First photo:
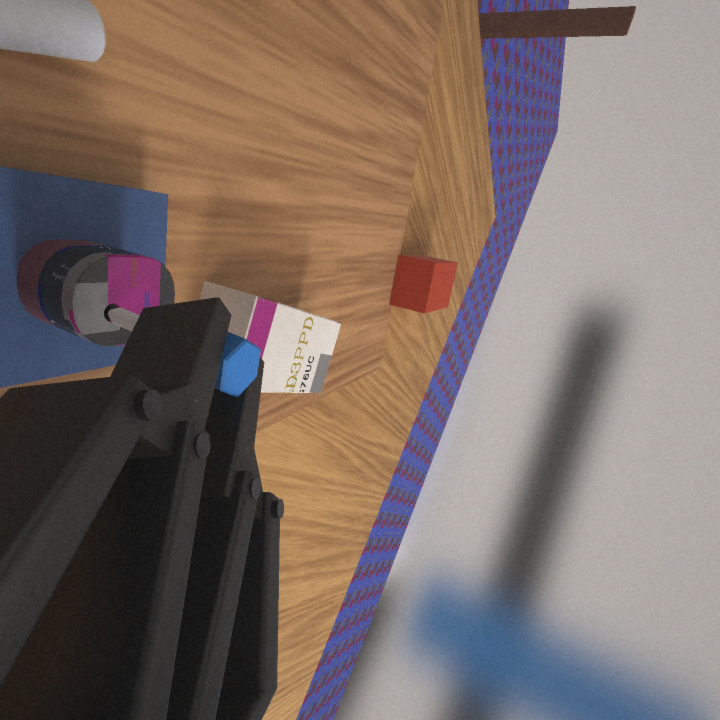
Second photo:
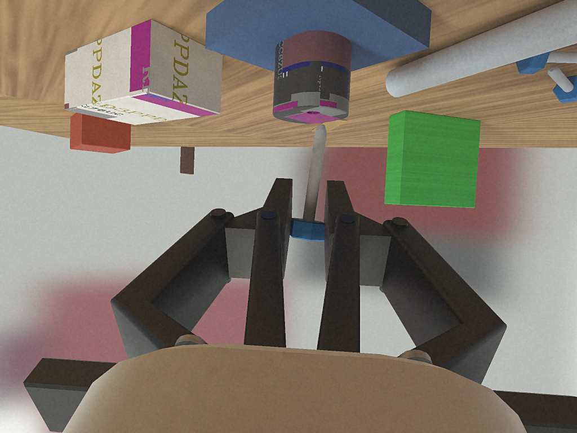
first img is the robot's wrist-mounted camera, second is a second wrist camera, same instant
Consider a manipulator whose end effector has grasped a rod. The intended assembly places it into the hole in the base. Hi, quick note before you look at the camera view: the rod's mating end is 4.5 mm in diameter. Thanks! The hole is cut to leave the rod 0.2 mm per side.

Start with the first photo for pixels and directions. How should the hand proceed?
Swing the rod's rear end 4.9° closer to the camera, pivoting on its tip. Shift the rod 0.4 cm farther from the camera. Then push it straight in.
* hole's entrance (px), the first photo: x=113, y=312
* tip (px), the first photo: x=111, y=313
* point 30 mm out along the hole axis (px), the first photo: x=191, y=341
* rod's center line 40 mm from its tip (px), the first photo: x=231, y=364
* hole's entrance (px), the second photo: x=313, y=112
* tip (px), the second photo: x=322, y=124
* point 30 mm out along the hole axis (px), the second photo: x=309, y=191
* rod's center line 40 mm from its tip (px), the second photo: x=307, y=229
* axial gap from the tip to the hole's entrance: 0.5 cm
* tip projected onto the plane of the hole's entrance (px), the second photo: x=322, y=112
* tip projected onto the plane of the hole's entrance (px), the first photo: x=100, y=308
